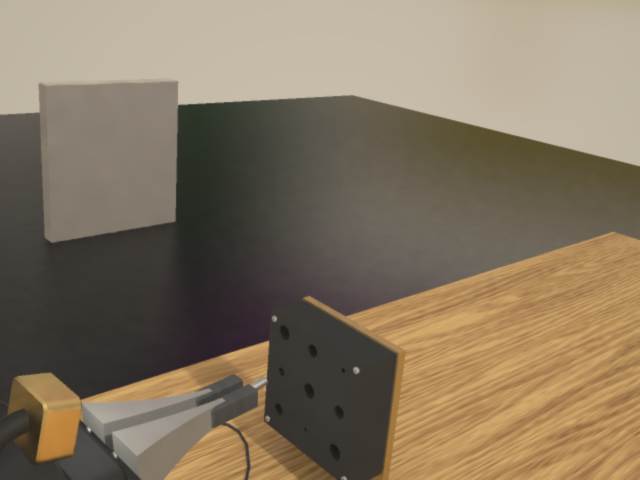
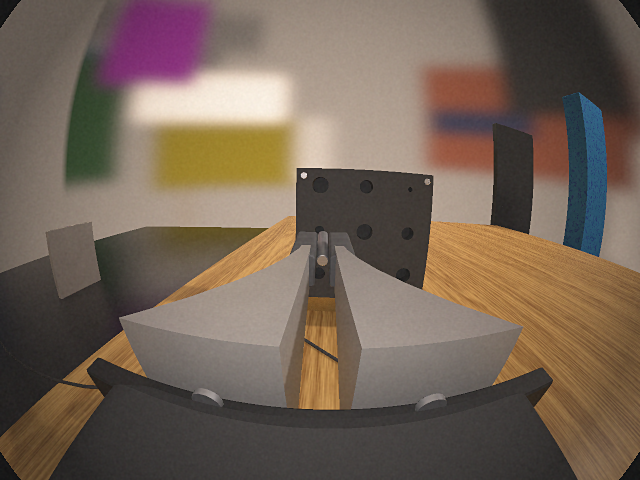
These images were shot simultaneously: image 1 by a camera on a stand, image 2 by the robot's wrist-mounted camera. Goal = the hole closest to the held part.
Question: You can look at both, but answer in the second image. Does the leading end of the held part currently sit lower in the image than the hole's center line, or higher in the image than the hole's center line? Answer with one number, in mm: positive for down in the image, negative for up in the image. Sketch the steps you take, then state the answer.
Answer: Tip at [323, 235], hole at [319, 230]
Gap along the axis ≈ 17.7 mm
Pushed straight in, it lands at [324, 230]
Its miss has a component of 0.3 px down in the image
Scale that way ≈ 1.35 px/mm
Offset = 0.3 / 1.35 = 0.2 mm
Answer: 0.2
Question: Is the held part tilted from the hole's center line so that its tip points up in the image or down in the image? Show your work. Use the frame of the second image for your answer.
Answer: Tip at [323, 235]
30 mm back along its center line: [322, 255]
If it were straight, that would be at [320, 245]
The difference has a component of 10.6 px down in the image
At about 1.79 px/mm, that's 10.6 / 1.79 = 5.9 mm
Its rear end leans asin(5.9 / 30) = 11° that way, so its tip points up in the image
Answer: Up
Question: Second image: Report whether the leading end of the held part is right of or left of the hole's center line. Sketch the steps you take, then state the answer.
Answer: Tip at [323, 235], hole at [319, 230]
Gap along the axis ≈ 17.7 mm
Pushed straight in, it lands at [324, 230]
Its miss has a component of 4.7 px right
Scale that way ≈ 1.36 px/mm
Offset = 4.7 / 1.36 = 3.5 mm
Answer: Right
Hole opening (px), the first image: [281, 371]
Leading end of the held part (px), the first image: [265, 380]
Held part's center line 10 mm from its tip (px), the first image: [254, 386]
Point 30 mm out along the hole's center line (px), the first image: [249, 382]
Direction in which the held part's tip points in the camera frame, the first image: [0.73, -0.35, 0.58]
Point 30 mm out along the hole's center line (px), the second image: [316, 238]
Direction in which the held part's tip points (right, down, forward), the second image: [0.02, -0.39, 0.92]
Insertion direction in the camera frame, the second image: [0.06, -0.20, 0.98]
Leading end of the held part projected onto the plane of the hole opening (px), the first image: [284, 373]
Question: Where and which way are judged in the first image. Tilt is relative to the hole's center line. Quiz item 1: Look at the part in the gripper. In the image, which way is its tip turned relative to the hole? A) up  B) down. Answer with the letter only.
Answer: A
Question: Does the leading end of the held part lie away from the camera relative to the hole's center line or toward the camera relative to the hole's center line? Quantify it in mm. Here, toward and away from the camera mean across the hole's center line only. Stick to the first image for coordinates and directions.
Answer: Toward, 2.7 mm
